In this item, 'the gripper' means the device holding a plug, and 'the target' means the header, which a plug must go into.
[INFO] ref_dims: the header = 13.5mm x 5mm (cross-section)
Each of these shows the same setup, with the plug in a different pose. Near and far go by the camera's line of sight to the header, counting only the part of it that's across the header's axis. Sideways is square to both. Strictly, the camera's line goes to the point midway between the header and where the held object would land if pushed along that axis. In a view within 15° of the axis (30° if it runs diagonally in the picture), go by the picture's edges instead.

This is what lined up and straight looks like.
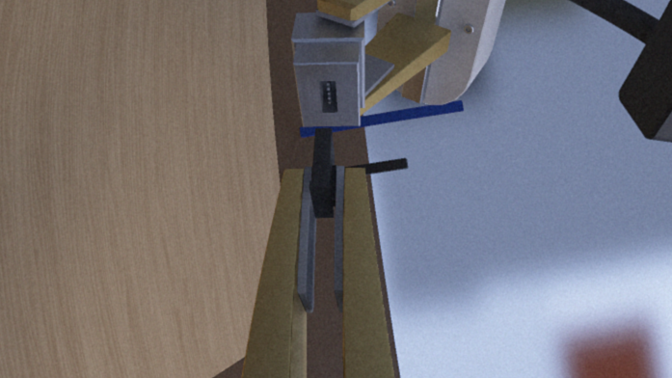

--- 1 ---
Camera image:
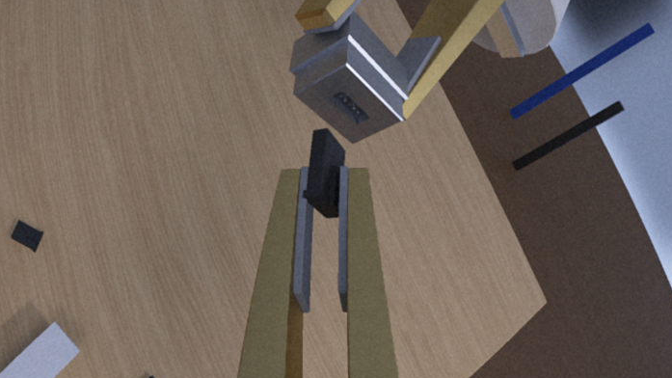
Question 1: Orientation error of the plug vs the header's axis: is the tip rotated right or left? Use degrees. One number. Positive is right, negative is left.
2.6
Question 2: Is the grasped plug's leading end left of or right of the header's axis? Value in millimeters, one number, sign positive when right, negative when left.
-5
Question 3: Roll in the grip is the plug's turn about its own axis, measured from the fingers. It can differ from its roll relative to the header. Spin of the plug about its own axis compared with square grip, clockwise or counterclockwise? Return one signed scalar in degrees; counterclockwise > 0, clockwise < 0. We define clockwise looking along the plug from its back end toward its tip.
19.0
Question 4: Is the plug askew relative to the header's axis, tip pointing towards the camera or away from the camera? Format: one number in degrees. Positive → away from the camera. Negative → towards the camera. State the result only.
-9.6
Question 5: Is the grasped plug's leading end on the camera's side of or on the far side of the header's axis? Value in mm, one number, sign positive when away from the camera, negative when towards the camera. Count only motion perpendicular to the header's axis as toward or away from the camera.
4
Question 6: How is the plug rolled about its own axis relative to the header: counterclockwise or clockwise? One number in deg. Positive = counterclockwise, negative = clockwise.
-16.8
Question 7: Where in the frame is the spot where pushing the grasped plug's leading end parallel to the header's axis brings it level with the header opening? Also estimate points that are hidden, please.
(331, 116)
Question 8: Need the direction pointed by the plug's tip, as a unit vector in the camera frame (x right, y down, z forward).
[0.00, -0.90, 0.44]
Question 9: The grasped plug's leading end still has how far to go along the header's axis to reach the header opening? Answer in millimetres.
9 mm

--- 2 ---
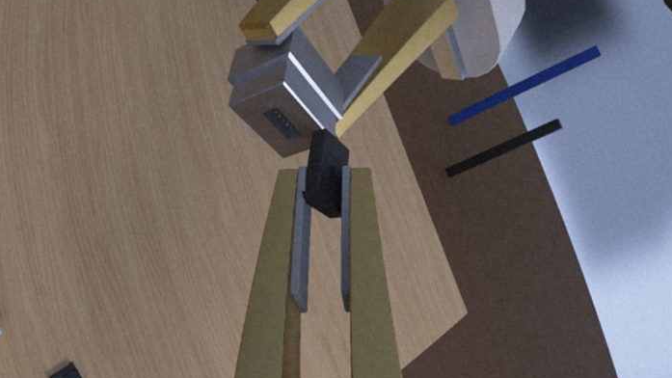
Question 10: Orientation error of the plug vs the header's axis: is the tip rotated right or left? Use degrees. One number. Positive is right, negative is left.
3.9
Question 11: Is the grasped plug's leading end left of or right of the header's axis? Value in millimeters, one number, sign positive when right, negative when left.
14
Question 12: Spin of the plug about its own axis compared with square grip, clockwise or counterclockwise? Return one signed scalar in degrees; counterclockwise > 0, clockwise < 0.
27.4
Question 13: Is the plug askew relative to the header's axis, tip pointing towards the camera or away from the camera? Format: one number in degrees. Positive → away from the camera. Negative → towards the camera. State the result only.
-10.4
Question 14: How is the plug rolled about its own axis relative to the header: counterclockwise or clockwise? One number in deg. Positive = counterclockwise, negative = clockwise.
1.3
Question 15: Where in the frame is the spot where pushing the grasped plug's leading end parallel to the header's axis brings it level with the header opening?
(332, 125)
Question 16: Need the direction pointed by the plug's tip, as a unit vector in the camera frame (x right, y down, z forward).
[0.03, -0.90, 0.43]
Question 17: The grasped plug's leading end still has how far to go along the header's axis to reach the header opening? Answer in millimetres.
5 mm

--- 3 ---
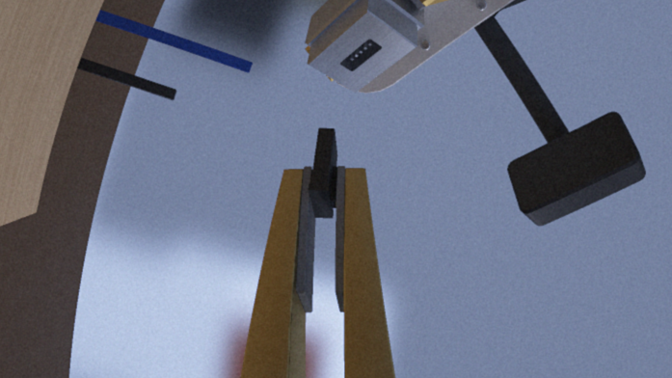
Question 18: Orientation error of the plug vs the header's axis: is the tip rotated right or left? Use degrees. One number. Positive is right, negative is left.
0.0
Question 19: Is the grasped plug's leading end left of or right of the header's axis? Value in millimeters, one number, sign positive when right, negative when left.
-6
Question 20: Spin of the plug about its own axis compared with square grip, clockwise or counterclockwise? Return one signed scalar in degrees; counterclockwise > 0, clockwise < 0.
0.1
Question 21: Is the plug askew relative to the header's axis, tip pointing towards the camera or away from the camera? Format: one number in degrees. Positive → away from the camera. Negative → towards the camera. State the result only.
0.0
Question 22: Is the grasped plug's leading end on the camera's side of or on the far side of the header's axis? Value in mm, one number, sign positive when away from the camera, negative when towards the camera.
13
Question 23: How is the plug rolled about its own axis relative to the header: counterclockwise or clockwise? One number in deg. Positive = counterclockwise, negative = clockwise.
41.0
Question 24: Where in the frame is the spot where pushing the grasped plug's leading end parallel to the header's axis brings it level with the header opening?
(336, 83)
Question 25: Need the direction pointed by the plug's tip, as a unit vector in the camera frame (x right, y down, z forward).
[-0.01, -0.84, 0.54]
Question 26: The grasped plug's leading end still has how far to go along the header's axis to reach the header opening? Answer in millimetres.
22 mm

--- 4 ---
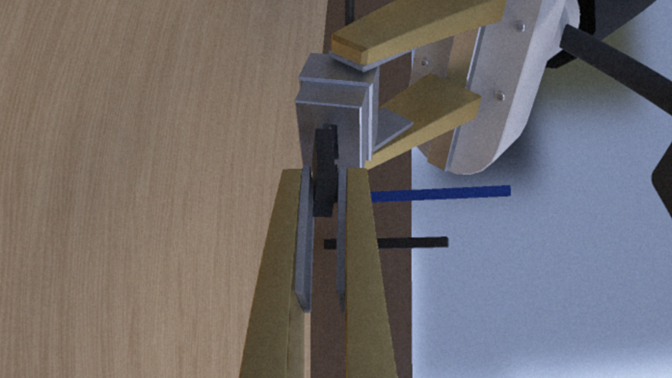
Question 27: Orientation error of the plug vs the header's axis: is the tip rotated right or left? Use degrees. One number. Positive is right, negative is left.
-15.0
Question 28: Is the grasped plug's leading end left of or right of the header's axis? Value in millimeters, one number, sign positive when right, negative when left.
-2
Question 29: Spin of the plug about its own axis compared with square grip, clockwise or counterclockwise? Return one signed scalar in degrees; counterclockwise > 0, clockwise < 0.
-9.9
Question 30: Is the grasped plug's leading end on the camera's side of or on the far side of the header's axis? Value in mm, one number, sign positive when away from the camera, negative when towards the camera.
-1
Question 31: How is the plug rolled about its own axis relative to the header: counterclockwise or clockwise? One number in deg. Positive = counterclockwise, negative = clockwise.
-9.2
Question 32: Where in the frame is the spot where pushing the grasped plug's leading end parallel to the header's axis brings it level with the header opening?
(324, 137)
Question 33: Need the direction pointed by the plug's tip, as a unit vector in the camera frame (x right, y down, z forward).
[-0.19, -0.71, 0.68]
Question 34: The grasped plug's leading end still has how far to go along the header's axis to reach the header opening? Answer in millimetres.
4 mm

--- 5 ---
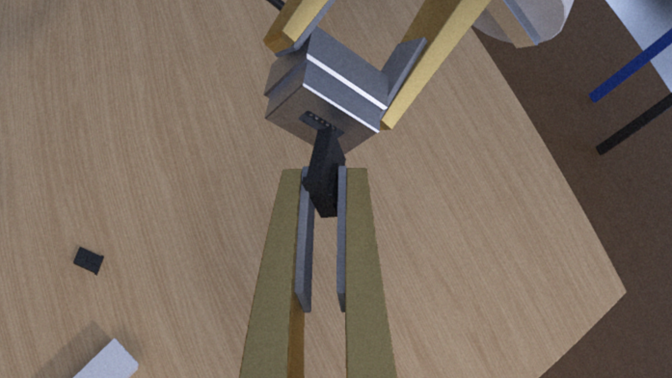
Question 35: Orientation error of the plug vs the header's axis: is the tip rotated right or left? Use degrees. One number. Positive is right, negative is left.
4.5
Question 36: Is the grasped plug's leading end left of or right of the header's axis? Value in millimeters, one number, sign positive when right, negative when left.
4
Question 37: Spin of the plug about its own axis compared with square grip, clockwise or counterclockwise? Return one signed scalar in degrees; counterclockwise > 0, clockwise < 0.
14.1
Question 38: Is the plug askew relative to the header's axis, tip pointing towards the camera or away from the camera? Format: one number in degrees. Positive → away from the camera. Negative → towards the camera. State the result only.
4.9
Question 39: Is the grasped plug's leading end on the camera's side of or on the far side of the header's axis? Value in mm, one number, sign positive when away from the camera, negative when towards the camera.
2
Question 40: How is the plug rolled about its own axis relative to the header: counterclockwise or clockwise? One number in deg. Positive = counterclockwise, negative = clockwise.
-32.5
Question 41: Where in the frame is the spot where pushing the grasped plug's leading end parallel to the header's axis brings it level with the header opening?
(333, 132)
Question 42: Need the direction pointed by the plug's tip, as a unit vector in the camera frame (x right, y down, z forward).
[0.03, -0.76, 0.65]
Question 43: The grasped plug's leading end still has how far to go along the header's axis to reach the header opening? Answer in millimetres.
4 mm
